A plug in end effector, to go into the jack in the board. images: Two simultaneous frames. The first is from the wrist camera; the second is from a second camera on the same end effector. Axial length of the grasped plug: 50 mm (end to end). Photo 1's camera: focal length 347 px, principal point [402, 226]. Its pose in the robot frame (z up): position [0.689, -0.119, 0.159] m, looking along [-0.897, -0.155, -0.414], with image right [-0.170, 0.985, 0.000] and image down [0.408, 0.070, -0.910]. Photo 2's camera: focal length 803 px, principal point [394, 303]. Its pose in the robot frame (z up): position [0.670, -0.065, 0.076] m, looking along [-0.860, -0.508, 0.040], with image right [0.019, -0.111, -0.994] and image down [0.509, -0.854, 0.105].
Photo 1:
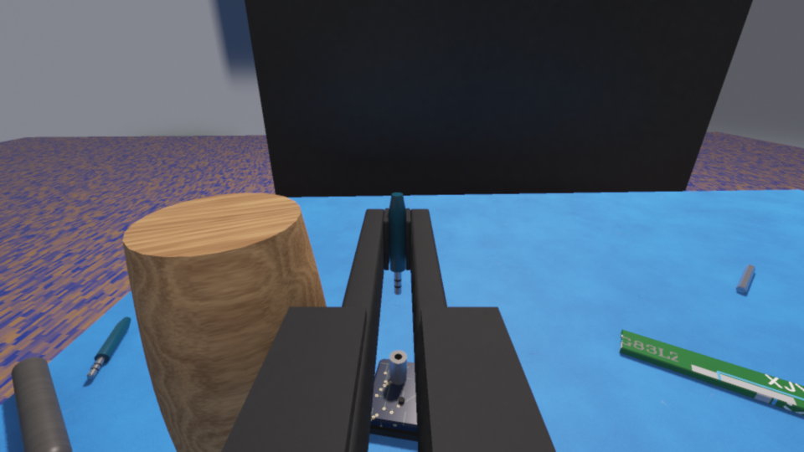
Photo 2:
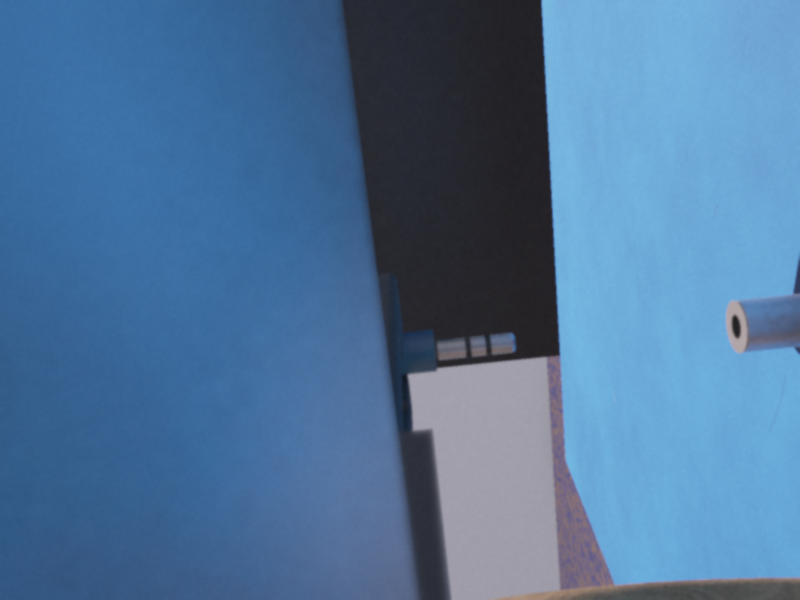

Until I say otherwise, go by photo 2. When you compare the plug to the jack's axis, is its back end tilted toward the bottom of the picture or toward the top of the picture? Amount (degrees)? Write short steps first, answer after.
Leading end at [514, 342]
10 mm back along its center line: [457, 348]
If it were straight, that would be at [457, 348]
The difference has a component of 0.0 px toward the top of the picture
At about 5.71 px/mm, that's 0.0 / 5.71 = 0.0 mm
Its back end leans asin(0.0 / 10) = 0° that way
Final answer: 0°
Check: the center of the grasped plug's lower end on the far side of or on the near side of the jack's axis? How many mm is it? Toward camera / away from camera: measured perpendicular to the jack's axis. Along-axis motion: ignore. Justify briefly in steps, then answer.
Photo 2: leading end at [514, 342], jack at [736, 326]
Photo 1: leading end at [397, 293], jack at [398, 356]
Let g be the gap along the axis, d the offset away from photo 2's camera, and s the offset downward in photo 2
s ≈ -1.2 mm
In photo 2 it looks 35.8 mm out along the axis: 0.94 g + 0.35 d = 35.8
In photo 1 it looks 0.0 mm across the axis (right is positive): -0.4 d - 0.91 s = 0.0
Solving: g = 37.1 mm, d = 2.7 mm
Final answer: Far side, 2.7 mm
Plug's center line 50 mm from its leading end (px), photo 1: [397, 194]
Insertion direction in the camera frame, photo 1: [0.00, 0.91, 0.41]
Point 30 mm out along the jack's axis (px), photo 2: [558, 345]
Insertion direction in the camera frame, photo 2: [0.99, -0.11, -0.04]
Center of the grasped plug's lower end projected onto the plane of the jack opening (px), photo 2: [729, 320]
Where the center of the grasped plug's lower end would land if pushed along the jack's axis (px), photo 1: [398, 352]
